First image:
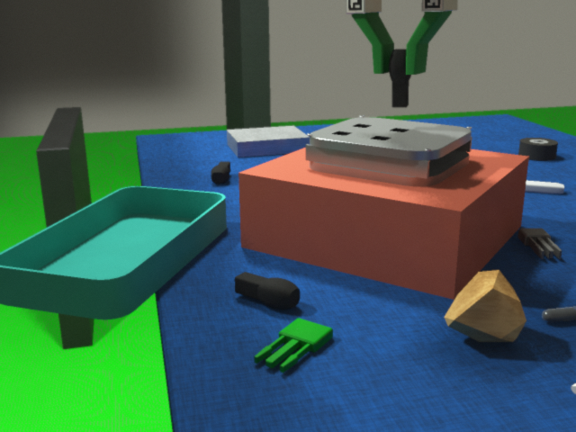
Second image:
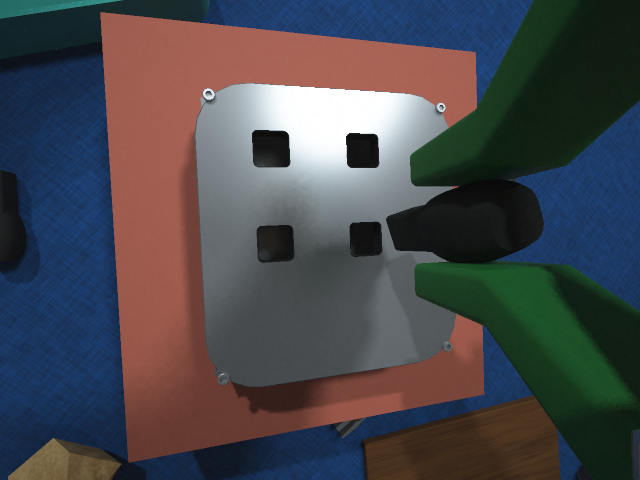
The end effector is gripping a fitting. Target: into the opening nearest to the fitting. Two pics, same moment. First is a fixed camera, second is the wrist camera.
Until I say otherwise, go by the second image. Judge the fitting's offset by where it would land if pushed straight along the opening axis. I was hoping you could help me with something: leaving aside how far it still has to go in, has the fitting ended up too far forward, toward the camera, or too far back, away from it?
back
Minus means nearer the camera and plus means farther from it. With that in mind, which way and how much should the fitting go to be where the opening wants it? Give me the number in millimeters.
-6.9 mm
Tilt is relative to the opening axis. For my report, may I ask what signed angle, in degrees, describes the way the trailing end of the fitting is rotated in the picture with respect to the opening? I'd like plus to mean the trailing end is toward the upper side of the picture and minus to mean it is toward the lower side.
+2.1°
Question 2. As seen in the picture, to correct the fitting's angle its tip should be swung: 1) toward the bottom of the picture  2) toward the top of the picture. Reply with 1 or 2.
2
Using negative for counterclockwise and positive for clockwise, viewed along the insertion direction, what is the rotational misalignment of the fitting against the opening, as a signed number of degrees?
-16.0°
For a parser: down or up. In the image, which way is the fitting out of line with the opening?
up
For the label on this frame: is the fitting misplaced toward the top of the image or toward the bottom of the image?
Top
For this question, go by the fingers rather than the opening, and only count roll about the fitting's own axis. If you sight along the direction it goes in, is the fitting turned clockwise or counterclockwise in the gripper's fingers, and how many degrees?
Counterclockwise, 16.7 degrees
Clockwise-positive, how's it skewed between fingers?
-16.7°
